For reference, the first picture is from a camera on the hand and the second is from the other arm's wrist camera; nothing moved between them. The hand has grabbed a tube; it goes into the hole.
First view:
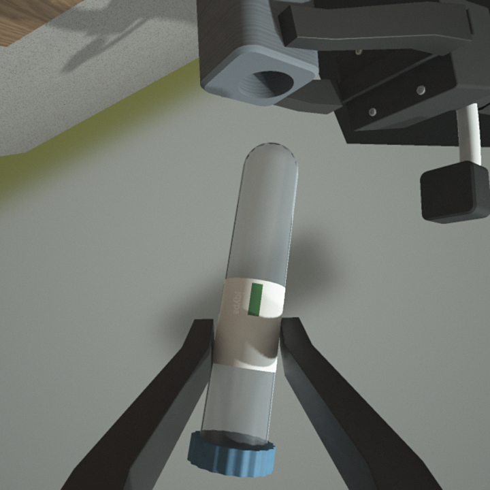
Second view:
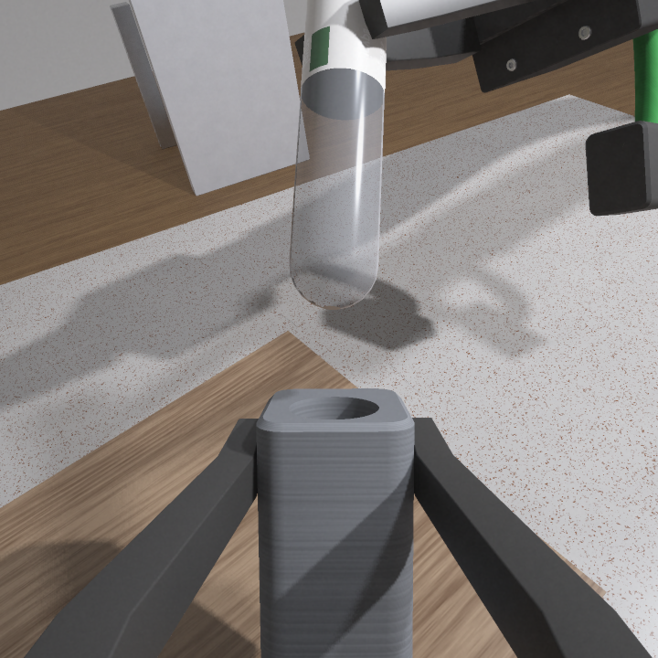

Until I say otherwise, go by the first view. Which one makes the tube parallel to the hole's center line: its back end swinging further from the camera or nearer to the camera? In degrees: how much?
further, 12.8°
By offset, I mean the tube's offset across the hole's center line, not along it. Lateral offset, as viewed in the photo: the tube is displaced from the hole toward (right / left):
Right
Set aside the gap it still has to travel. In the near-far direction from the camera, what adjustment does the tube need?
Move it nearer the camera.
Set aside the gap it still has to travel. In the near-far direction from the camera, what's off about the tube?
It's too far from the camera.
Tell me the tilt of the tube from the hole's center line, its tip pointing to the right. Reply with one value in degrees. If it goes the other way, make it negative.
10.2
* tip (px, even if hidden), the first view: (273, 146)
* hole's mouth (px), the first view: (265, 85)
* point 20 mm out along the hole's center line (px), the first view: (268, 127)
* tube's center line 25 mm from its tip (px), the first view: (266, 196)
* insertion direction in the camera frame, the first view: [-0.06, -0.99, 0.09]
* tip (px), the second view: (331, 307)
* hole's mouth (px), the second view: (333, 407)
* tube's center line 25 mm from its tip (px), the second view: (335, 222)
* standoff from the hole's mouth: 29 mm
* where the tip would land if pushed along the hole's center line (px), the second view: (332, 409)
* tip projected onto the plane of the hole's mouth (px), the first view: (269, 87)
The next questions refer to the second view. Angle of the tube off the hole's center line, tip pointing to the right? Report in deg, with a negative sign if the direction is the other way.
-3.3
